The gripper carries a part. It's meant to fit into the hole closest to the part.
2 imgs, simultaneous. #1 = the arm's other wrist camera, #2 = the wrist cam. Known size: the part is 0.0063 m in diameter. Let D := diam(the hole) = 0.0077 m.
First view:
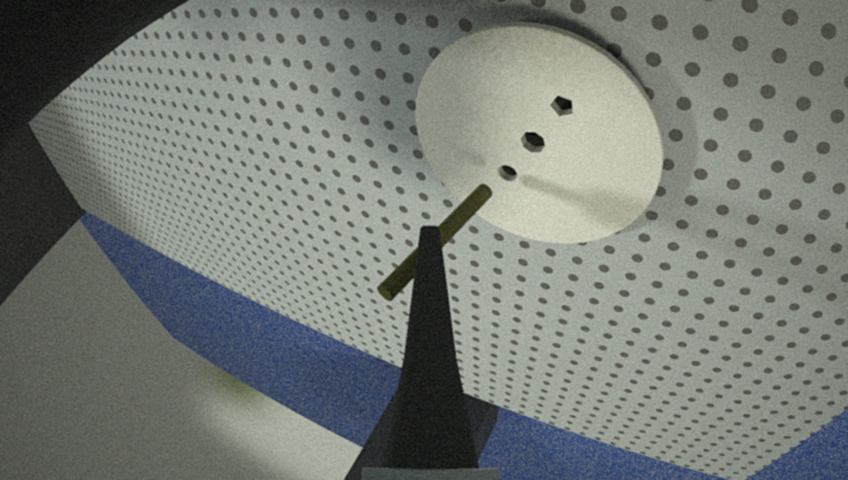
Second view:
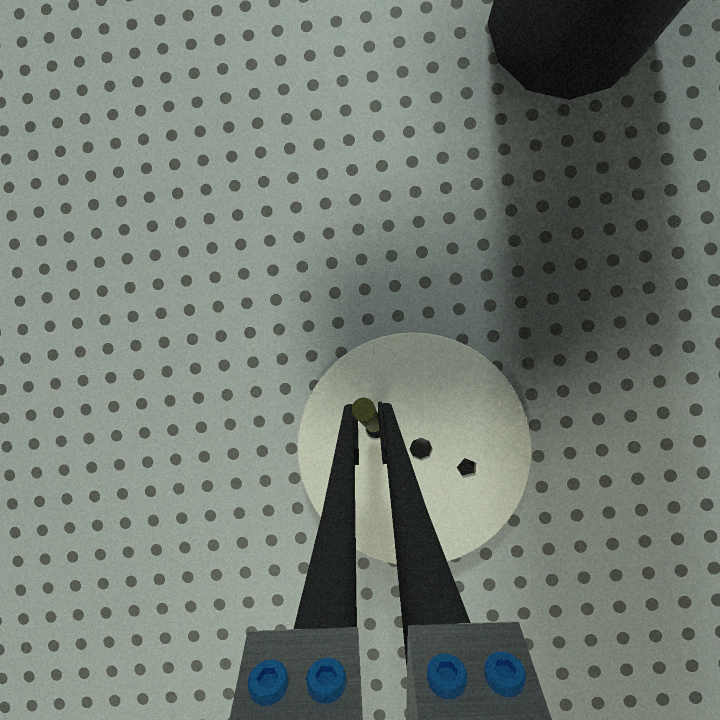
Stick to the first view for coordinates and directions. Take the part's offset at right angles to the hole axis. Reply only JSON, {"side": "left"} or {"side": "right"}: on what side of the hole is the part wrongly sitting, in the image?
{"side": "left"}

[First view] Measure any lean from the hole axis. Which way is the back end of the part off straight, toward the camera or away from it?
Away from the camera, by 3°.

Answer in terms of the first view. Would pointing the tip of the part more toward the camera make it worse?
Yes

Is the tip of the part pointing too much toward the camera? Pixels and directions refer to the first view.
Yes

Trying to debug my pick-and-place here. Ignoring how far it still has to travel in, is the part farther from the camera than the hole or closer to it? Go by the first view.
Farther

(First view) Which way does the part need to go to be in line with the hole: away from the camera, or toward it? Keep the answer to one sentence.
It needs to go toward the camera.

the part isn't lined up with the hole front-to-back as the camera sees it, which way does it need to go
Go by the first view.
forward, toward the camera

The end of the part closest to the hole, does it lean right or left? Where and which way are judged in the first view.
It leans right.

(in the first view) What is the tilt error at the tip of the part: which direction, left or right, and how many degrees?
Right, 11°

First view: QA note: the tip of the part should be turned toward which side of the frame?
Left
